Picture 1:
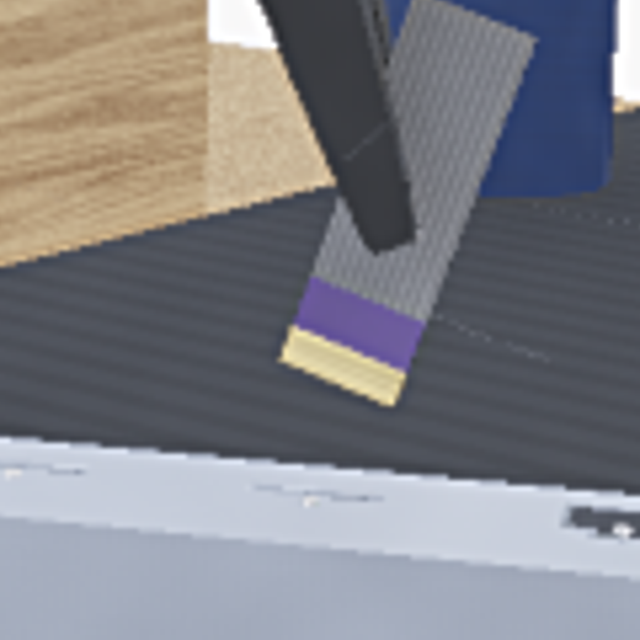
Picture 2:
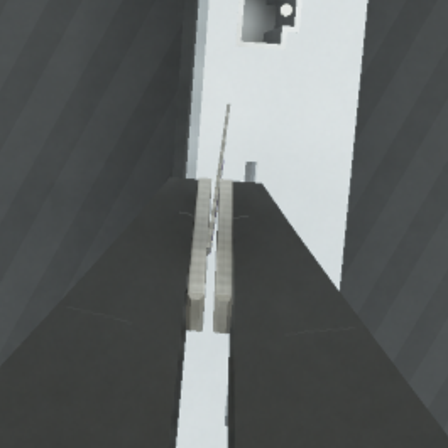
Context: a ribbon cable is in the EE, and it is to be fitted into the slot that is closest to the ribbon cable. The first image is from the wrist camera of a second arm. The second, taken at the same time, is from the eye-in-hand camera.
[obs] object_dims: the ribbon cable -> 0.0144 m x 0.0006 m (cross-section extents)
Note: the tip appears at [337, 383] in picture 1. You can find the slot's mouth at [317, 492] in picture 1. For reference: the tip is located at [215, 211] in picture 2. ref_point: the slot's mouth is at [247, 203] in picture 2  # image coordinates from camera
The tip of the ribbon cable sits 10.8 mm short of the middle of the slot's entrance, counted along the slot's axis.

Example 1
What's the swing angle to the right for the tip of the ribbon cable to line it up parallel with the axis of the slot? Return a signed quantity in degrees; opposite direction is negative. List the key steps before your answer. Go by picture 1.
Tip at [337, 383]
30 mm back along its center line: [435, 123]
If it were straight, that would be at [353, 109]
The difference has a component of 83.2 px to the right
At about 9.04 px/mm, that's 83.2 / 9.04 = 9.2 mm
Its tail end leans asin(9.2 / 30) = 18° that way, so its tip points to the left
Final answer: 18
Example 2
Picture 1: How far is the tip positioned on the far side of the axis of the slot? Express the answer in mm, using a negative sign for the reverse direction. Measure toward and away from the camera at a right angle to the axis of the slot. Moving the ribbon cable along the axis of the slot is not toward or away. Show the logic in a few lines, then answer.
Picture 1: tip at [337, 383], slot at [317, 492]
Picture 2: tip at [215, 211], slot at [247, 203]
Let g be the gap along the axis, d the offset away from picture 1's camera, and s the offset to the right in picture 1
s ≈ 1.6 mm
In picture 1 it looks 12.5 mm out along the axis: 0.95 g + 0.3 d = 12.5
In picture 2 it looks -4.8 mm across the axis (right is positive): -0.77 d + 0.64 s = -4.8
Solving: g = 10.8 mm, d = 7.6 mm
Final answer: 7.6
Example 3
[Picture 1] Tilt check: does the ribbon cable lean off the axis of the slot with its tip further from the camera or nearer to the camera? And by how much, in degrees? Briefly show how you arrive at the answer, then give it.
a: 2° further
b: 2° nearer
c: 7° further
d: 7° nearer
If it were straight, the ribbon cable would be seen about 75° from end-on
It's seen about 82° from end-on
Its tail end leans 82 - 75 = 7° further from the camera, so its tip points nearer to the camera
Final answer: d
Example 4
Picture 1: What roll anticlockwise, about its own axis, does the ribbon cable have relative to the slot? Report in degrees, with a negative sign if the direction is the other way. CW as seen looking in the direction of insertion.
-5
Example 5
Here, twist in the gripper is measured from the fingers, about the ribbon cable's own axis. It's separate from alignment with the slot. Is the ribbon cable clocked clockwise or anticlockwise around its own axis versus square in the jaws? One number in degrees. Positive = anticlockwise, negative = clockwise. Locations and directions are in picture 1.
-5
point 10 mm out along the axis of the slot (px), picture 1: [321, 406]
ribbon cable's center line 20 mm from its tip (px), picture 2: [216, 198]
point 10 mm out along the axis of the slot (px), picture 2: [259, 215]
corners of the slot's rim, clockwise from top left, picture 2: [246, 161], [256, 162], [249, 245], [239, 245]
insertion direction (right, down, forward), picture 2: [-0.07, -0.10, 0.99]
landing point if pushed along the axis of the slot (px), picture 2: [206, 199]
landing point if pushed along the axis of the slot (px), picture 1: [331, 473]
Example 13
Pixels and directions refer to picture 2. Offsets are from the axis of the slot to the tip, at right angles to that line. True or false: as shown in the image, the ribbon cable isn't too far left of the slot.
False
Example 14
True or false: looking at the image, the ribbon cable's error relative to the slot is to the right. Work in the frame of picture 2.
False
